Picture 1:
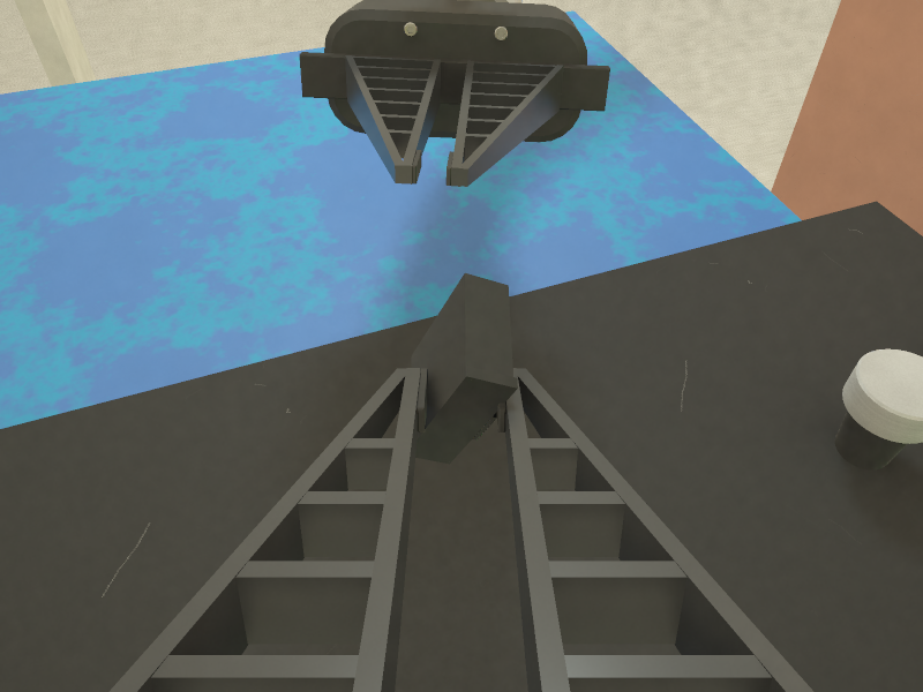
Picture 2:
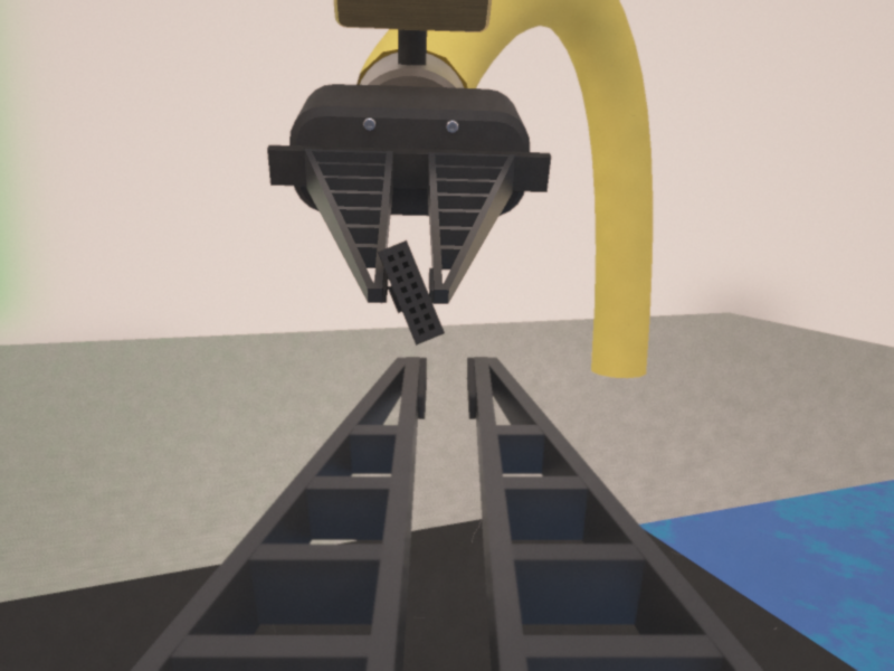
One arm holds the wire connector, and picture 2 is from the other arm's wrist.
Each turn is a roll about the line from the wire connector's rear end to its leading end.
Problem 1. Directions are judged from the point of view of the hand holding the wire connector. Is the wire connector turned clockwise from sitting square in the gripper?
yes
